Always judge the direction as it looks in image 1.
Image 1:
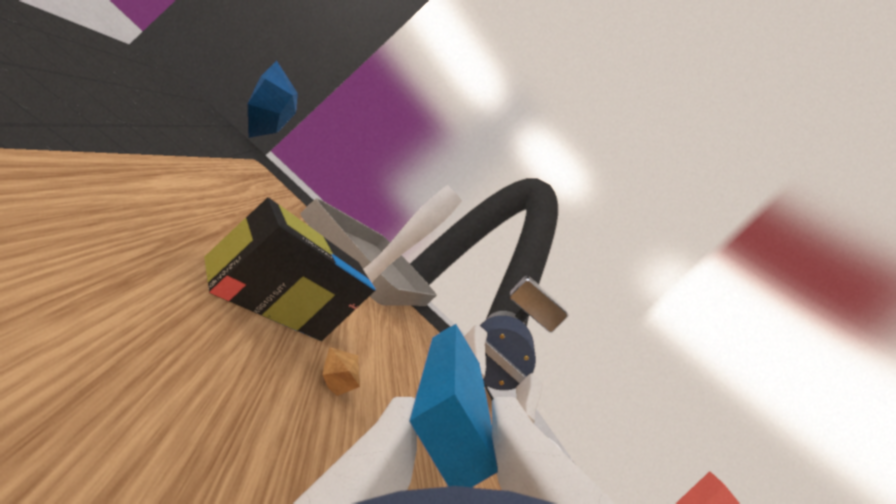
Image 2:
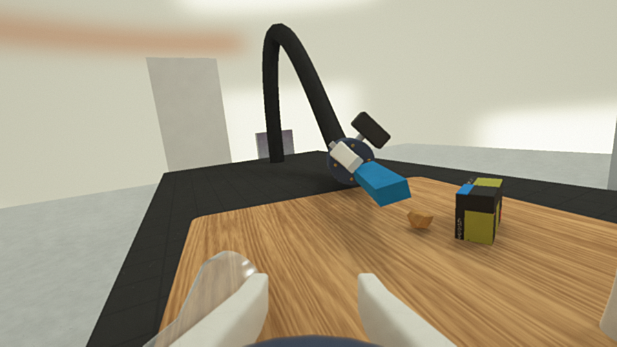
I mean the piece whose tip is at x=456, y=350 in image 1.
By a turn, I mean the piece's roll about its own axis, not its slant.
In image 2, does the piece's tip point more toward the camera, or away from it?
Toward
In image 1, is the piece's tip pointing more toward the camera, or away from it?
Away
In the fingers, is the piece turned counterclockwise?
Yes
